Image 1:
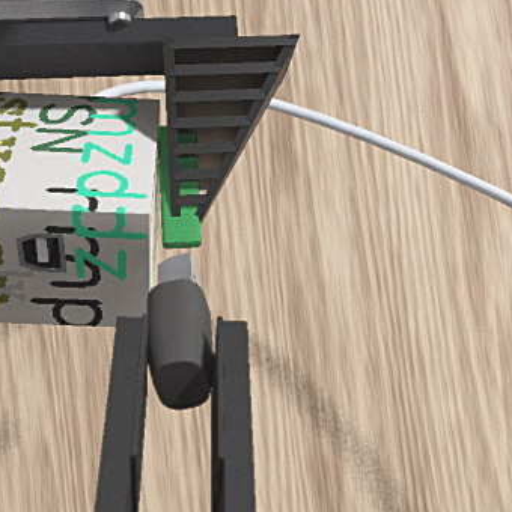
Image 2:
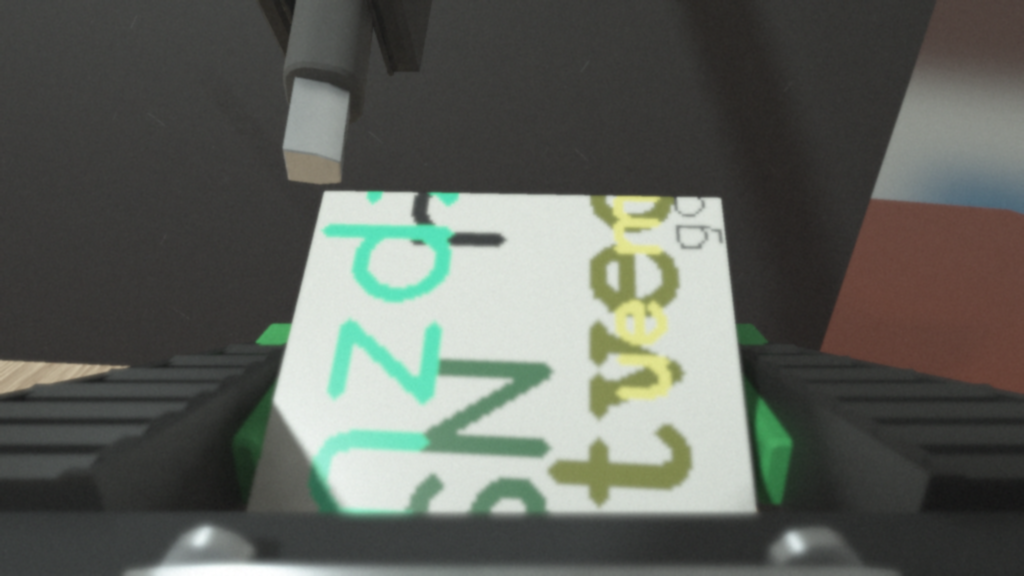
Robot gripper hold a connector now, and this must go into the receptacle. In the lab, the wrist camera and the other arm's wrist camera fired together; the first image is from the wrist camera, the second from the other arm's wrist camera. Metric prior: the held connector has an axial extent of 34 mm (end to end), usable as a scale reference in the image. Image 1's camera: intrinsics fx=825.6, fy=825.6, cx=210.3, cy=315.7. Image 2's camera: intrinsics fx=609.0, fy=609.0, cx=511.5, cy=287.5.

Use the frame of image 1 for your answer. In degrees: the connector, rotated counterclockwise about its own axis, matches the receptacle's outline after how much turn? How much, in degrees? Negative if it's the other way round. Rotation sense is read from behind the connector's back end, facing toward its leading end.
-17
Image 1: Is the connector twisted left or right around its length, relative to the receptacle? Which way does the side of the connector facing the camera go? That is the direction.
left
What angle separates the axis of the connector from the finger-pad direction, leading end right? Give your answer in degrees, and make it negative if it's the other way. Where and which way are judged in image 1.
-2
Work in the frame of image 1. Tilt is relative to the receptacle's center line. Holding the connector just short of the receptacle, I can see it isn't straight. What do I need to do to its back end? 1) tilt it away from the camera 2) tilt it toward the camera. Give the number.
1
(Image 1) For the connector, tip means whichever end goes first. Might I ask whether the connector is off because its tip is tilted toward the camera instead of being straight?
No
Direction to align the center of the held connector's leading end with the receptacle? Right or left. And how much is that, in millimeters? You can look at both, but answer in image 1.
left, 28.6 mm
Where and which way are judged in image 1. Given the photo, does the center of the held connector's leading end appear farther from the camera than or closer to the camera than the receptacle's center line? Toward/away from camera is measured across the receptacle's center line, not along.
closer
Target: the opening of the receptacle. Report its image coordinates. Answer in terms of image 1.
(41, 252)
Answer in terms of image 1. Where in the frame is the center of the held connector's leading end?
(178, 271)
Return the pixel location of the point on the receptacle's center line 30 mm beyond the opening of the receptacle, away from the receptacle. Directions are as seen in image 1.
(18, 355)
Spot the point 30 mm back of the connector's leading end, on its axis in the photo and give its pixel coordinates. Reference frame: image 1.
(180, 369)
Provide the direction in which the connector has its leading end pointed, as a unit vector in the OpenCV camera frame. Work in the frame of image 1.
[-0.05, -0.62, 0.79]
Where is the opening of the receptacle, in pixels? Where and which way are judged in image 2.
(522, 245)
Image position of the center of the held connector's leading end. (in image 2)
(313, 169)
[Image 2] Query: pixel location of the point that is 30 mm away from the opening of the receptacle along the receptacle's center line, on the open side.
(532, 80)
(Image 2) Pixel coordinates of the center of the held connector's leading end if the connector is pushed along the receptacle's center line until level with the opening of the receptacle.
(299, 223)
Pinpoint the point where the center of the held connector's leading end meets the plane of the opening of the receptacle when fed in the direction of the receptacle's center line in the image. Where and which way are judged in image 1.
(179, 243)
